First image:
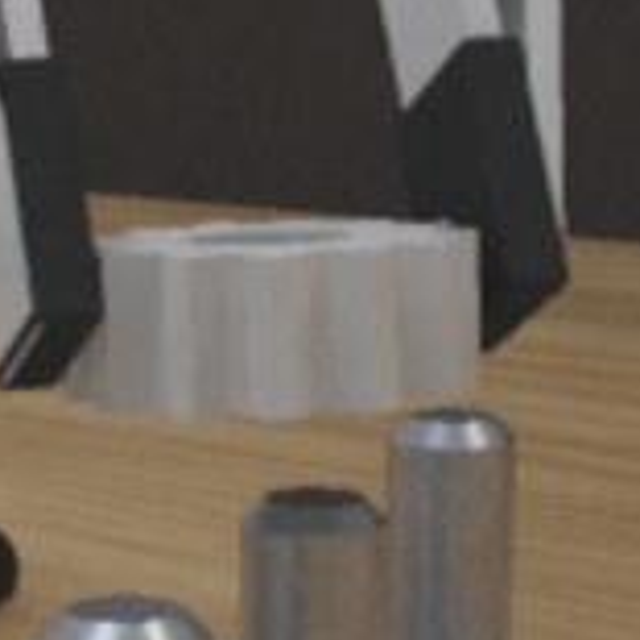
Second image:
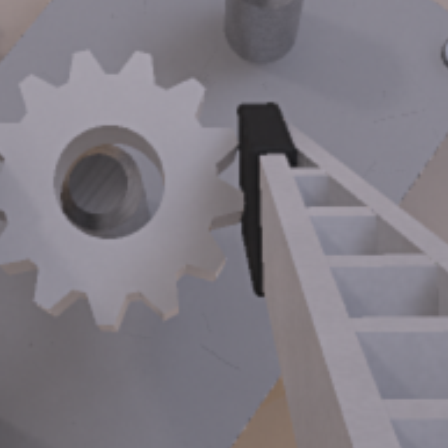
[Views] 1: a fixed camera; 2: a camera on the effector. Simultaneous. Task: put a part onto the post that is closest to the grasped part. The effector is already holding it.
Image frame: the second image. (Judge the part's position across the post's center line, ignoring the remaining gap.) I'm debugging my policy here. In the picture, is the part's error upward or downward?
Downward
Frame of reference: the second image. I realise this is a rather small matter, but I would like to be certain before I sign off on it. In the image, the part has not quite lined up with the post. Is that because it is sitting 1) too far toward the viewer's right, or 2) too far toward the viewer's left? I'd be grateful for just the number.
1
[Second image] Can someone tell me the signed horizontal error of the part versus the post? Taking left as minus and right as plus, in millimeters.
+2.5 mm
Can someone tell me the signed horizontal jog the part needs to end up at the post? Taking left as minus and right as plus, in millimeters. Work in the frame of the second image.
-2.5 mm
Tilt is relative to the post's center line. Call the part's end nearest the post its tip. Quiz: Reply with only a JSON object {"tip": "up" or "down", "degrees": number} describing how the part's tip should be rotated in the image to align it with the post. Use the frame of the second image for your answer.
{"tip": "down", "degrees": 2}
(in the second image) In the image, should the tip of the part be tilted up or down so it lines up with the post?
down
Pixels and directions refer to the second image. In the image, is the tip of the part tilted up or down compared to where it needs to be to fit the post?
up
